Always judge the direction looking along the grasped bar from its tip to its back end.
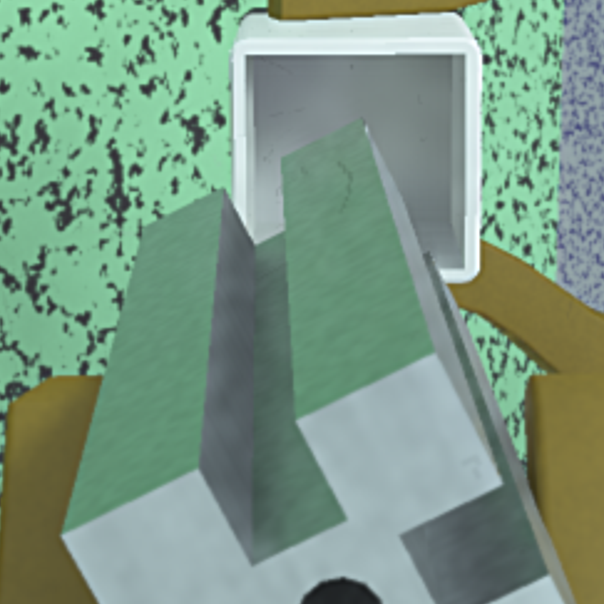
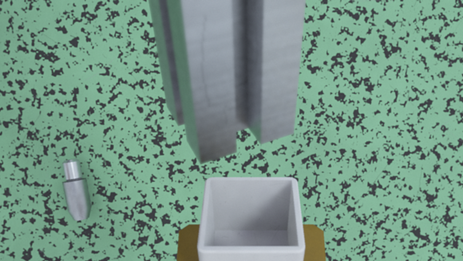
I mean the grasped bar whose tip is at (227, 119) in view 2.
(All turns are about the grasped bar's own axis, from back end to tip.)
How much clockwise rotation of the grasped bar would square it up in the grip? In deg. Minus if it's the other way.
-26
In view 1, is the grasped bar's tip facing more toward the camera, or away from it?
Away
